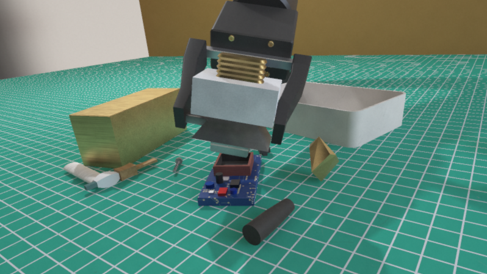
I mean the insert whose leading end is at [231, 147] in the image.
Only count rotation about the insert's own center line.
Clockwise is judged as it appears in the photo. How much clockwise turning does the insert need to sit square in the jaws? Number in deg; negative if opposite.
-1.2
